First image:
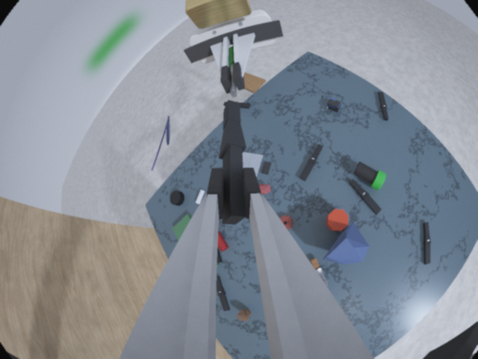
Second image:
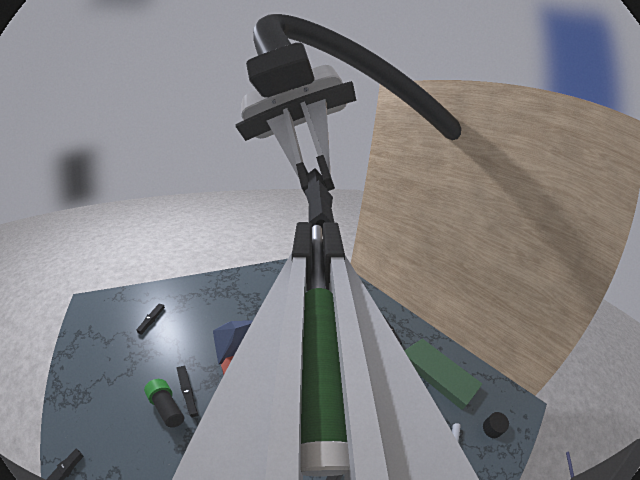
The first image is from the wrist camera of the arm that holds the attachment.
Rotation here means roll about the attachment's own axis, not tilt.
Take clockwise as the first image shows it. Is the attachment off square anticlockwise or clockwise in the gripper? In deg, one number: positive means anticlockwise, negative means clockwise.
-19
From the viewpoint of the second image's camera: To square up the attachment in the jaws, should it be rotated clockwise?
yes
